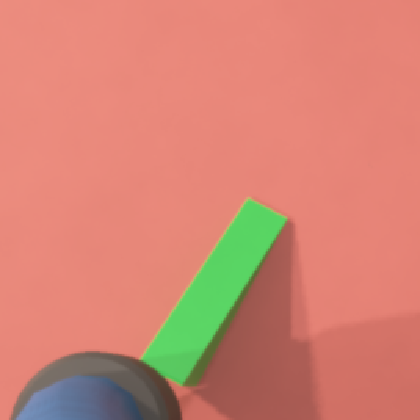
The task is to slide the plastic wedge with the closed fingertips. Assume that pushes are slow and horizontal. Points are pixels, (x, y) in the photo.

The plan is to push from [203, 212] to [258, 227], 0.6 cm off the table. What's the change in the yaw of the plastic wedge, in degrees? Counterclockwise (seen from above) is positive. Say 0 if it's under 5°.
-20

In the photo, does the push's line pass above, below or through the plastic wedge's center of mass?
Above it

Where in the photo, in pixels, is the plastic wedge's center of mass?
[204, 313]
